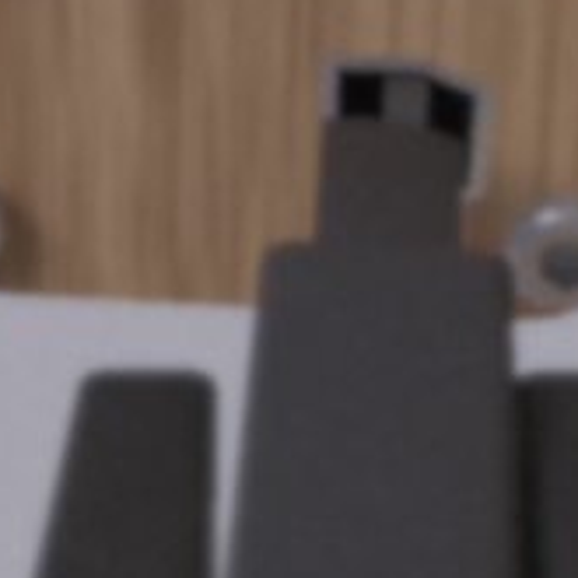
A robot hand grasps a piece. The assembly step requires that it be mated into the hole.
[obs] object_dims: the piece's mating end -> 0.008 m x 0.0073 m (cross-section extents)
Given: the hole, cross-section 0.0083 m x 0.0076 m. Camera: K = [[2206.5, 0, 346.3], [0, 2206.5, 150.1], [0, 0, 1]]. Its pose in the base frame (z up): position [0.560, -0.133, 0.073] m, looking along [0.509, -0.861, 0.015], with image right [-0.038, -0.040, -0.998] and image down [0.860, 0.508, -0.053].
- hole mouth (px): (403, 137)
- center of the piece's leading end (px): (390, 178)
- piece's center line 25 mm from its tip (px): (372, 544)
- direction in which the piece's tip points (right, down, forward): [0.05, -0.63, 0.78]
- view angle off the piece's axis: 40°
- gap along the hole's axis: 5 mm
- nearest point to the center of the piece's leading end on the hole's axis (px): (402, 182)
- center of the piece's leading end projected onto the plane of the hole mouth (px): (392, 133)
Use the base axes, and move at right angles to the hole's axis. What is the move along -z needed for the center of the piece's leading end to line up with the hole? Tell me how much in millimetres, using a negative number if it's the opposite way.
1
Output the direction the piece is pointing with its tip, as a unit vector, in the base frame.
[-0.15, -0.99, 0.00]
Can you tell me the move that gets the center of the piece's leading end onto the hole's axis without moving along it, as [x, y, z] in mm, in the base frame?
[0.2, 0.0, -0.6]
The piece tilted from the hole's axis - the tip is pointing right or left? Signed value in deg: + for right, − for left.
0
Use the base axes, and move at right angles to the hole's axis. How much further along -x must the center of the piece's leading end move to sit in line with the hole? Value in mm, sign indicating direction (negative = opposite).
0
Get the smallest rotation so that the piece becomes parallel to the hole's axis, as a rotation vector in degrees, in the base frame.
[0, 0, 8]
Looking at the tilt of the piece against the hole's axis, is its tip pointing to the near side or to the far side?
near side
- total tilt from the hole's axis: 8°
